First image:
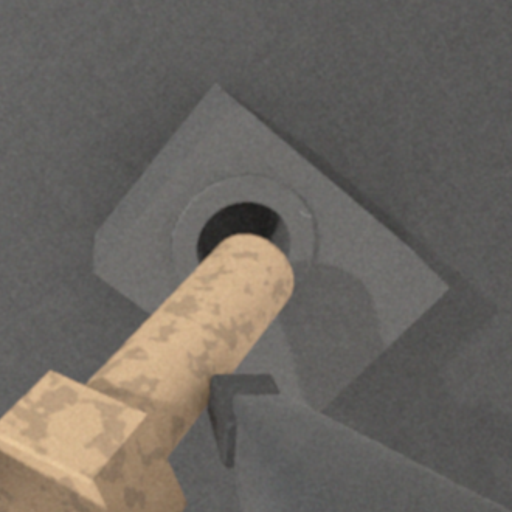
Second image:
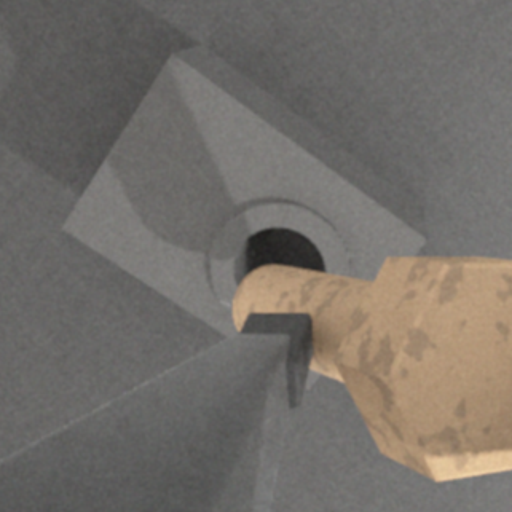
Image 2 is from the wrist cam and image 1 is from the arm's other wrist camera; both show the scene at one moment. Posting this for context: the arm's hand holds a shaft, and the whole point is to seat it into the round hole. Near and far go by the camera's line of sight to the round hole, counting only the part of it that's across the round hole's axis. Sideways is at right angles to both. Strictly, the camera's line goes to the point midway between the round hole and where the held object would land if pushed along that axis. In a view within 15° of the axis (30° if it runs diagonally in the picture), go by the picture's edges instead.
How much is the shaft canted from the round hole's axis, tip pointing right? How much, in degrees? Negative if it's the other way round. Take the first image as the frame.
33
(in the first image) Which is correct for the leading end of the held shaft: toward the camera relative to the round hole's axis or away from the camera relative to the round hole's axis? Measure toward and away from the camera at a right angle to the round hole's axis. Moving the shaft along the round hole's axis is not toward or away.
Toward
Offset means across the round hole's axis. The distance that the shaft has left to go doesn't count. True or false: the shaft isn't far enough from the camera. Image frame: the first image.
True
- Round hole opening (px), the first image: (243, 247)
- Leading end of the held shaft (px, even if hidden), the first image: (254, 271)
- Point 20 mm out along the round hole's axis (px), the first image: (258, 281)
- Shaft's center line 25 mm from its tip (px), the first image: (195, 339)
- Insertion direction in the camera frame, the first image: [0.02, -0.46, 0.89]
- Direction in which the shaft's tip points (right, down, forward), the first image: [0.53, -0.55, 0.64]
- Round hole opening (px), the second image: (279, 271)
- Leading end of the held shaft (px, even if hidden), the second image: (271, 306)
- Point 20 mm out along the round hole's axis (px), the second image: (265, 303)
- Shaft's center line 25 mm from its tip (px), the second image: (327, 322)
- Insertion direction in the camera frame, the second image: [-0.02, -0.36, 0.93]
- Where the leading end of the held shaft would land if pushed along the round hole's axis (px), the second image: (283, 277)
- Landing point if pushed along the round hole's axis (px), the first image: (240, 241)
